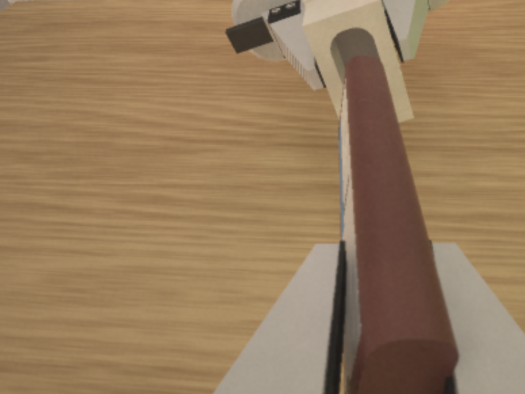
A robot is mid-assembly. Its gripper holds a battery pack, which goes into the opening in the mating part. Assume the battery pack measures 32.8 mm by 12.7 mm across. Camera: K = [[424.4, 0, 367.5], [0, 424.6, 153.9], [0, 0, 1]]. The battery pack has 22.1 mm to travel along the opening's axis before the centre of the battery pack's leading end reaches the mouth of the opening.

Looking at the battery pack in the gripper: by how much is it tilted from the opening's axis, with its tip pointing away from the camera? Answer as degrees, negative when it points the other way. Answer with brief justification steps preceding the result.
If it were straight, the battery pack would be seen about 26° from end-on
It's seen about 27° from end-on
Its rear end leans 27 - 26 = 1° farther from the camera, so its tip points closer to the camera
Answer: -1
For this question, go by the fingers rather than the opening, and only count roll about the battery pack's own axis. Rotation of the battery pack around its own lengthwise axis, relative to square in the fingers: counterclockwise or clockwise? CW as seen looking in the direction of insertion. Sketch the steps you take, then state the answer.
Across its tip, its midline runs from [341, 99] to [378, 103]
Square in the fingers, that would run from [341, 102] to [379, 100]
So it's rolled about 9° clockwise
Answer: Clockwise
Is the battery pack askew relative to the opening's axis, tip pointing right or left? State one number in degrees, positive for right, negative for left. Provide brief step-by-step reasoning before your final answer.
Tip at [360, 101]
50 mm back along its center line: [371, 195]
If it were straight, that would be at [373, 192]
The difference has a component of 2.5 px left
At about 4.16 px/mm, that's 2.5 / 4.16 = 0.6 mm
Its rear end leans asin(0.6 / 50) = 1° that way, so its tip points right
Answer: 1
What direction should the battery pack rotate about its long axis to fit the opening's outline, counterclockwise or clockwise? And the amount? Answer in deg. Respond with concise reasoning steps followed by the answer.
Across its tip, its midline runs from [341, 99] to [378, 103]
Matched to the opening, that would run from [342, 107] to [378, 96]
So it's rolled about 25° clockwise
Answer: 25° counterclockwise
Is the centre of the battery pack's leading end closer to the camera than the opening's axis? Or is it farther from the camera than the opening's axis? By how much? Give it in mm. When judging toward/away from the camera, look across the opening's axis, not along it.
0.2 mm farther
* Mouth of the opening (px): [362, 75]
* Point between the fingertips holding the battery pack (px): [385, 259]
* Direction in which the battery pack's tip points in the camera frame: [-0.07, -0.55, 0.83]
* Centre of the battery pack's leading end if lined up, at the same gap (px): [366, 100]
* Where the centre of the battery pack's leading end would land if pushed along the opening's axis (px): [356, 76]
